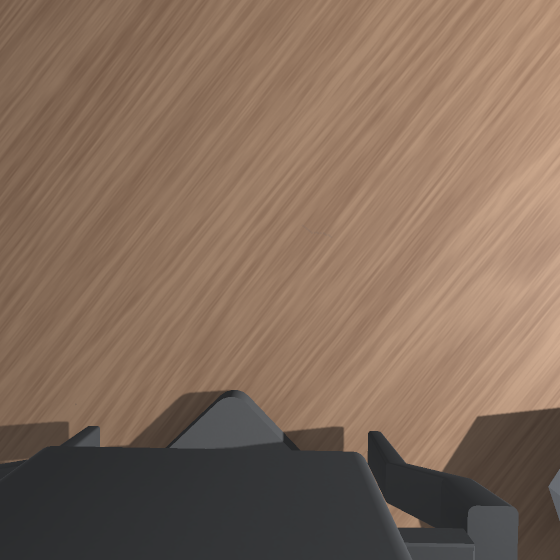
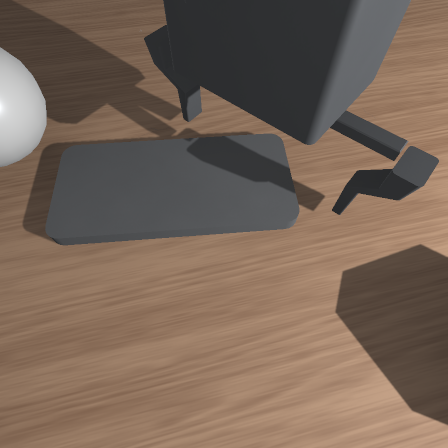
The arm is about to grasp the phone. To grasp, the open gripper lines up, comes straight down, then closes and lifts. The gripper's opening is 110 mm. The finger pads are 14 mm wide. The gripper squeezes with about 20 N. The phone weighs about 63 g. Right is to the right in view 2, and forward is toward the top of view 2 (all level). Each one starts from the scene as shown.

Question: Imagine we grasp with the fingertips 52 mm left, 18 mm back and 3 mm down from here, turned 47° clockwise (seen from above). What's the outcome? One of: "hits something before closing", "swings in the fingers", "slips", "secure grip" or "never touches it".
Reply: secure grip

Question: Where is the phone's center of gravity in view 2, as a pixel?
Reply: (175, 184)

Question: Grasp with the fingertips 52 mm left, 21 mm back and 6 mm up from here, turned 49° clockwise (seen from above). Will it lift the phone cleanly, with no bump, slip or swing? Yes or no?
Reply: No

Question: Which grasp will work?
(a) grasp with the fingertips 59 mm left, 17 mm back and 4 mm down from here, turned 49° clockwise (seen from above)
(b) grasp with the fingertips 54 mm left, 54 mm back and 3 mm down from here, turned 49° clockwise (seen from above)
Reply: (a)

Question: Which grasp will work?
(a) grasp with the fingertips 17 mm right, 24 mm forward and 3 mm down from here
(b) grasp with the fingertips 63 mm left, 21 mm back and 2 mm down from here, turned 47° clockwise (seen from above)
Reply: (b)
